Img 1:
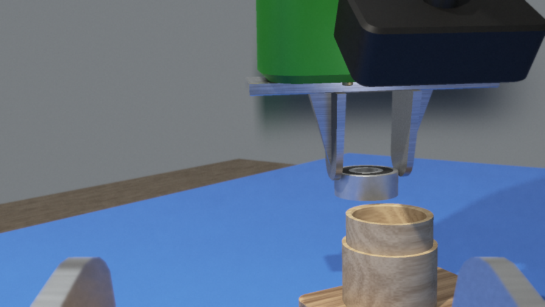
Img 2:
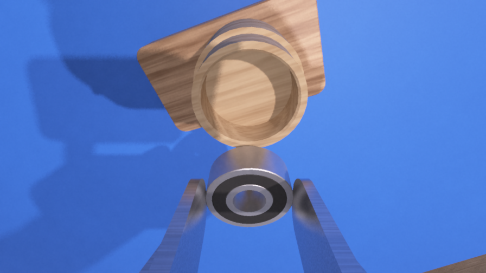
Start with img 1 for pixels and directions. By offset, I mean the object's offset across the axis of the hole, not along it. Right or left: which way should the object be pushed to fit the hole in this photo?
It should be pushed to the right.

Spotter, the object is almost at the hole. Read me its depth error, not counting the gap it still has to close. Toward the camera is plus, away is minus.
-31 mm
